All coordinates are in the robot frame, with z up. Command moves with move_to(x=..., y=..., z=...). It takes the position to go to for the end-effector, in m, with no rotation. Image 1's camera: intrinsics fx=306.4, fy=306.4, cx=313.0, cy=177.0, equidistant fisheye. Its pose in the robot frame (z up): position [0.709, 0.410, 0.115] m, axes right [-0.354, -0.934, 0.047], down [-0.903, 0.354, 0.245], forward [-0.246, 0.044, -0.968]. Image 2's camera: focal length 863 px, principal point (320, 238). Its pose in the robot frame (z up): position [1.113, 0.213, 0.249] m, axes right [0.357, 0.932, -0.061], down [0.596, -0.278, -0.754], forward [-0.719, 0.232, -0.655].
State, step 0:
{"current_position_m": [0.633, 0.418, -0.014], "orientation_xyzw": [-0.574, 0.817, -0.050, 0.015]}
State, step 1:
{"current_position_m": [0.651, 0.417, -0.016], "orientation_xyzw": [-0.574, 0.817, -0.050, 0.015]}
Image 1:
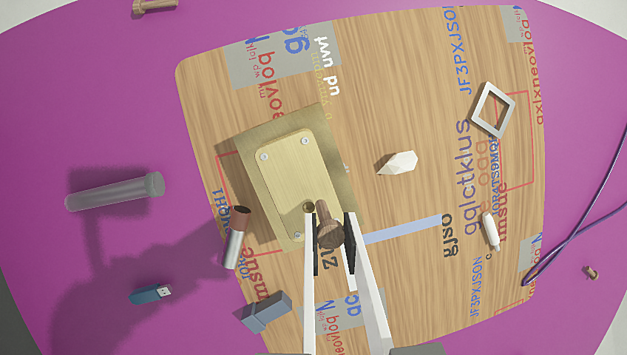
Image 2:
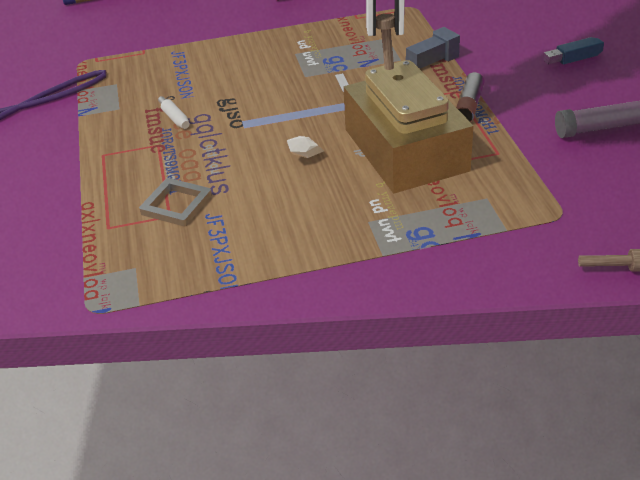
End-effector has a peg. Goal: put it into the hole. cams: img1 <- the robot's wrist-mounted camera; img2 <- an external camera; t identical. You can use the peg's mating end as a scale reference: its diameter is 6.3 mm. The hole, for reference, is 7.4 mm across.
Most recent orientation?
[-0.574, 0.817, -0.050, 0.015]
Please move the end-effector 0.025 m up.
move_to(x=0.651, y=0.417, z=0.009)
